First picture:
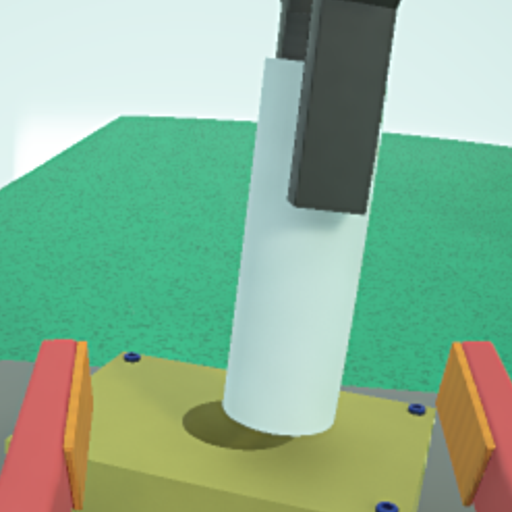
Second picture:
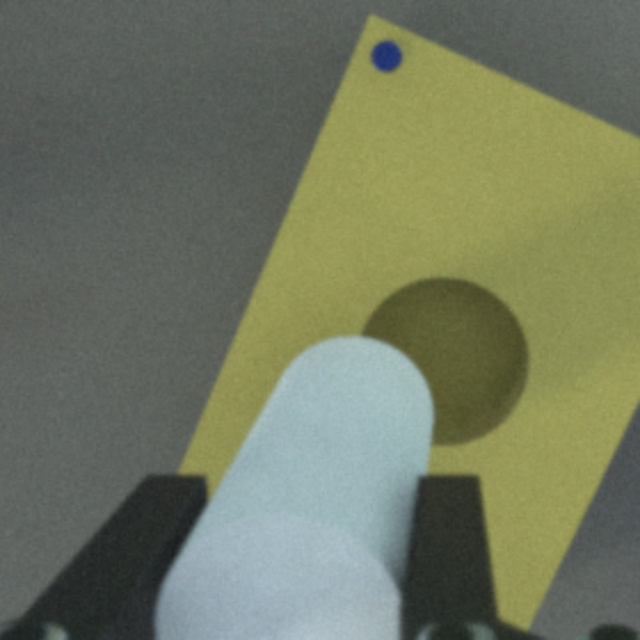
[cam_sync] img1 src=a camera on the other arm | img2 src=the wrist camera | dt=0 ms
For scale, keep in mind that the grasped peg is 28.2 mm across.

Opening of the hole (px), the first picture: (240, 423)
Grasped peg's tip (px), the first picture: (278, 410)
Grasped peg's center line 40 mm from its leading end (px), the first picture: (302, 254)
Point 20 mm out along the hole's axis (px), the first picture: (245, 354)
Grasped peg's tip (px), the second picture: (353, 414)
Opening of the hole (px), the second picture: (443, 362)
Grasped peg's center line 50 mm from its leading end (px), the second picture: (318, 518)
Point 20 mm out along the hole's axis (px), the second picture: (439, 386)
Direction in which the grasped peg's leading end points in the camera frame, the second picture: [0.00, -0.25, 0.97]
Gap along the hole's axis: 11 mm
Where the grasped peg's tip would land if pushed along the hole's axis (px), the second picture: (359, 400)
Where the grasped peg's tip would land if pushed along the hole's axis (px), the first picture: (274, 450)

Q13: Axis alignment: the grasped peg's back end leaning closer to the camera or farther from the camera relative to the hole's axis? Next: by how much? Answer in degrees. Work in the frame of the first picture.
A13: Farther, 0.5 deg

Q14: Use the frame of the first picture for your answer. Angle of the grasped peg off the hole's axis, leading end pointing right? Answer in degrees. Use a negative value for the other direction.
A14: -3.2

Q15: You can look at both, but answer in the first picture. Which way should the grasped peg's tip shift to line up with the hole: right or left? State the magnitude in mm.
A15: Left, 10 mm

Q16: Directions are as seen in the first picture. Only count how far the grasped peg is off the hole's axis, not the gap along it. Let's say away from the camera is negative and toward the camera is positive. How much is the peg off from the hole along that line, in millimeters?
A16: +14 mm
